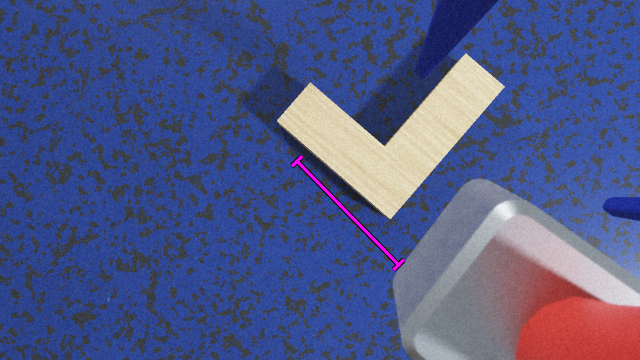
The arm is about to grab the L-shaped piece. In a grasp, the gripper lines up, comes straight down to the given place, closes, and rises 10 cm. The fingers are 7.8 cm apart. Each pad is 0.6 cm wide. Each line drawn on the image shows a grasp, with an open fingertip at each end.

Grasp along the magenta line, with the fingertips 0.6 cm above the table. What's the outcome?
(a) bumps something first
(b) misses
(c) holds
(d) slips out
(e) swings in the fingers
b

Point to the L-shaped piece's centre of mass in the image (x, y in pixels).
(390, 137)
